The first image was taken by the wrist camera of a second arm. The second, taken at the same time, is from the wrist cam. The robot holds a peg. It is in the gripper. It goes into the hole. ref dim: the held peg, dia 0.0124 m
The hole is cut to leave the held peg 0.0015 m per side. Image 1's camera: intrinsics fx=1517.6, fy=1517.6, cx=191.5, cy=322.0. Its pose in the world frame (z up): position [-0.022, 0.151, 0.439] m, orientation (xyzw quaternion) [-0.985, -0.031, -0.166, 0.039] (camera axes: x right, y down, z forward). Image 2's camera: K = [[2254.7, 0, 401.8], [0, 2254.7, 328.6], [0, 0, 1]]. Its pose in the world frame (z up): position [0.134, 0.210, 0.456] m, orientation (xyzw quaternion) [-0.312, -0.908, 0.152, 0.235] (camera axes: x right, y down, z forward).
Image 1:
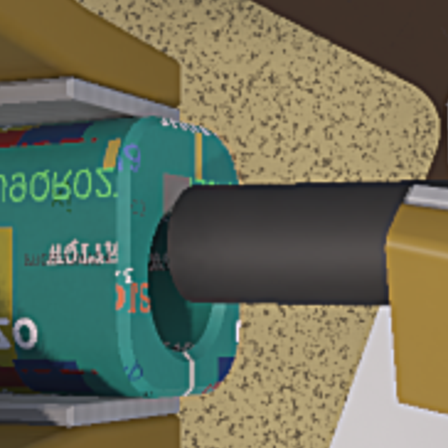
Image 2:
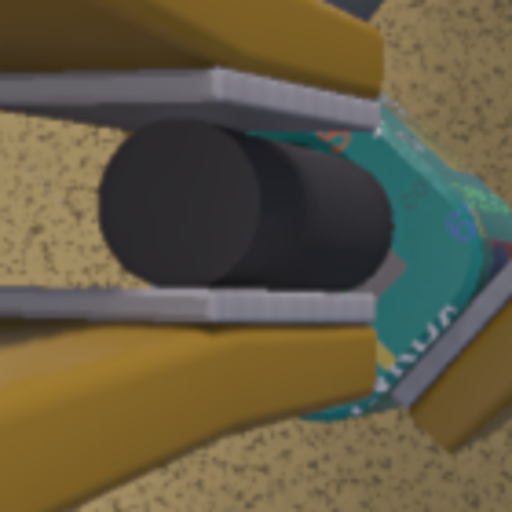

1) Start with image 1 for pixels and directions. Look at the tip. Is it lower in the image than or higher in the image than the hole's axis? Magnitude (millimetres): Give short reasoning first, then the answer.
Tip at (196, 244), hole at (189, 280)
Gap along the axis ≈ 2.7 mm
Pushed straight in, it lands at (173, 244)
Its miss has a component of 36.5 px toward the top of the picture
Scale that way ≈ 9.35 px/mm
Offset = 36.5 / 9.35 = 3.9 mm
=> 3.9 mm higher

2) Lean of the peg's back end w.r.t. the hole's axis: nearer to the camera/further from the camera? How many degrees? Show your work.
Tip at (196, 244)
10 mm back along its center line: (282, 243)
If it were straight, that would be at (281, 241)
The difference has a component of 0.4 px further from the camera
At about 4.27 px/mm, that's 0.4 / 4.27 = 0.1 mm
Its back end leans asin(0.1 / 10) = 1° that way, so its tip points nearer to the camera
=> 1° further

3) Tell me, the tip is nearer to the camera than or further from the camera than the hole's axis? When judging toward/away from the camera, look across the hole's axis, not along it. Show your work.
Image 1: tip at (196, 244), hole at (189, 280)
Image 2: tip at (326, 226), hole at (280, 225)
Let g be the gap along the axis, d the offset away from image 1's camera, and s the offset downward in image 1
s ≈ -3.9 mm
In image 1 it looks 0.8 mm out along the axis: 0.87 g + 0.49 d + 0.01 s = 0.8
In image 2 it looks -0.4 mm across the axis (down is positive): 0.83 d - 0.56 s = -0.4
Solving: g = 2.7 mm, d = -3.1 mm
=> nearer
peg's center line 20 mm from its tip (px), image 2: (259, 216)
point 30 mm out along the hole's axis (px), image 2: (177, 212)
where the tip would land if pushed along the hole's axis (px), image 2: (333, 226)

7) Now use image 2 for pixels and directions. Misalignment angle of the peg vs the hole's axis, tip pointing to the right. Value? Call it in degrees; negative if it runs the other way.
+1
